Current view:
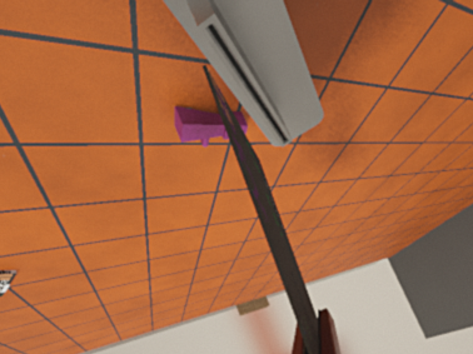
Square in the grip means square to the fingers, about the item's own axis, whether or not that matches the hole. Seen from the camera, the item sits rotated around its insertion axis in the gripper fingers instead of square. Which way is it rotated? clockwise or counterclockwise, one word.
clockwise
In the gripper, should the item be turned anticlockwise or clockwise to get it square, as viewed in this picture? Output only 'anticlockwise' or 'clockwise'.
anticlockwise
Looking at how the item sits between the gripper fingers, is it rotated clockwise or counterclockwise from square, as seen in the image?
Clockwise
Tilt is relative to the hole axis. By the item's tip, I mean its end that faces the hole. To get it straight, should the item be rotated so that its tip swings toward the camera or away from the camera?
Away from the camera
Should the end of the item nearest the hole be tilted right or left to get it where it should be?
left
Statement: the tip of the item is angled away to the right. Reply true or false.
true
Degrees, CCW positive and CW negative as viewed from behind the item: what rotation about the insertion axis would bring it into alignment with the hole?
9.7°
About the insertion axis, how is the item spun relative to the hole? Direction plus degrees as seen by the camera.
CW 9.7°
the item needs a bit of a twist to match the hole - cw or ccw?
ccw
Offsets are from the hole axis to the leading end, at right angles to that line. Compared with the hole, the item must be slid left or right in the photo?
Right
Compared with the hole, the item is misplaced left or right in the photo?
Left
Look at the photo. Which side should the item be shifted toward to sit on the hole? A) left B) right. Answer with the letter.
B
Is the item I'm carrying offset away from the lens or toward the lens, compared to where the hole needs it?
It's offset toward the lens.
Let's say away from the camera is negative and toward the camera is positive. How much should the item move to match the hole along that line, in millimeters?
-7 mm
